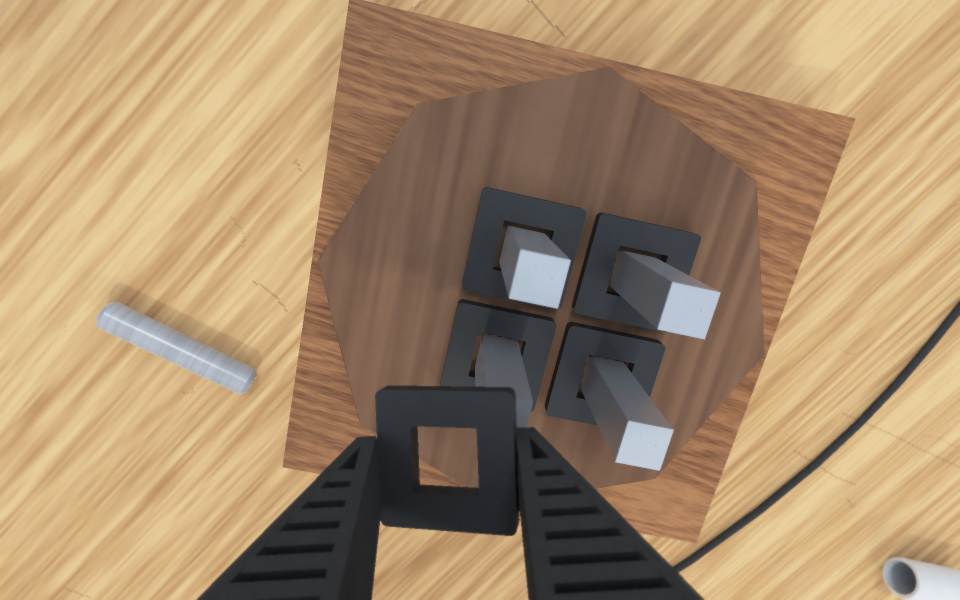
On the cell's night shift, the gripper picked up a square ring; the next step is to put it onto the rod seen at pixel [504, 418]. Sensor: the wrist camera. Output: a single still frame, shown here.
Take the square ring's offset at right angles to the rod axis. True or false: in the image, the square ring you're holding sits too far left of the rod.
True
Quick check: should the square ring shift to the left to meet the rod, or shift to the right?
It should shift to the right.
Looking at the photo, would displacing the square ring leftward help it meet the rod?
No
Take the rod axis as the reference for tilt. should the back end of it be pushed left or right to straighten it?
right
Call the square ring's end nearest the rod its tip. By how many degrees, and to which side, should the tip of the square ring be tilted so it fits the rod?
12.7° to the left
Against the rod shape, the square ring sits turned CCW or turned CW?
CCW
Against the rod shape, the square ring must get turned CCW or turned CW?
CW
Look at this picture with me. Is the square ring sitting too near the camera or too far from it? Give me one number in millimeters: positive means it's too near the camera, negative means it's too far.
-3.9 mm
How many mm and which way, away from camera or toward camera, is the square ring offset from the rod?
3.9 mm away from the camera.
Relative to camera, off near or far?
Far
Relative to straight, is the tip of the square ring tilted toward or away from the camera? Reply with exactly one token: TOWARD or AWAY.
AWAY
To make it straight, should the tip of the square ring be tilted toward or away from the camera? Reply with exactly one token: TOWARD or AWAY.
TOWARD
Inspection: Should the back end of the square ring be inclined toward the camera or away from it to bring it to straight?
The back end should be inclined 11.8° away from the camera.
